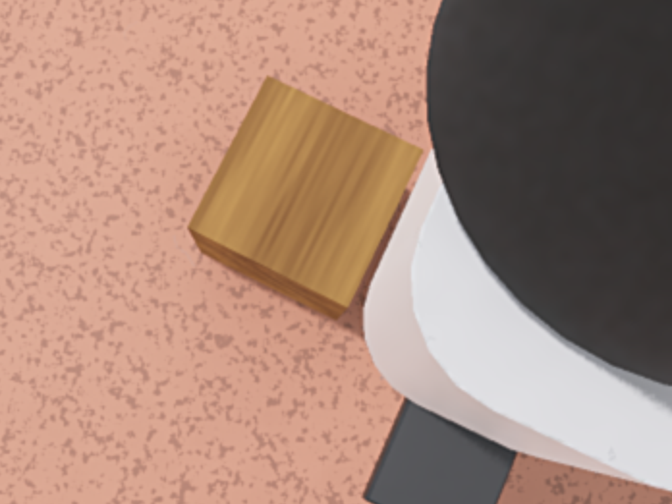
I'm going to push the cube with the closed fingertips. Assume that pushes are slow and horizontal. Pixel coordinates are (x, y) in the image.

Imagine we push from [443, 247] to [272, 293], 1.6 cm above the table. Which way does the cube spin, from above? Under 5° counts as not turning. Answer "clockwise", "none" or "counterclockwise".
clockwise
